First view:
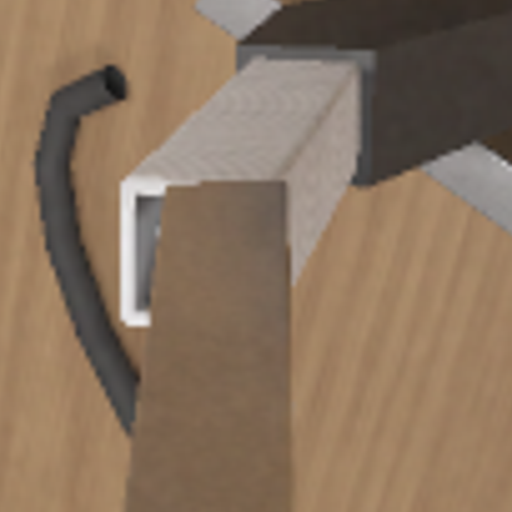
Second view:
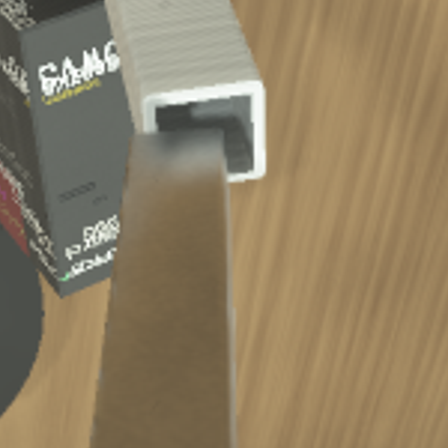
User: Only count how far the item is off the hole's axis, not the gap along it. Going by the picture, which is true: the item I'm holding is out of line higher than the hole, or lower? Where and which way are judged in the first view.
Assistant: higher

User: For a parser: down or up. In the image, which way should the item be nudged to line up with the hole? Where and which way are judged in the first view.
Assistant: down

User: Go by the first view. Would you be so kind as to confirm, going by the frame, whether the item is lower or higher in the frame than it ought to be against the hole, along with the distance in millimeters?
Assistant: Higher, 2.6 mm

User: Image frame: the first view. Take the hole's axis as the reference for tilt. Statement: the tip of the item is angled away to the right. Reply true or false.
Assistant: false

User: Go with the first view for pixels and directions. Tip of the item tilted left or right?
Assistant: Left

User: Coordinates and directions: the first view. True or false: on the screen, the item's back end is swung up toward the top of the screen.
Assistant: False

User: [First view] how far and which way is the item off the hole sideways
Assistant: 3.1 mm right

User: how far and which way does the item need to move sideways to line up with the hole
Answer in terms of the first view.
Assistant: 3.1 mm left

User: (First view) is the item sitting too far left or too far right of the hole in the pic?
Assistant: too far right
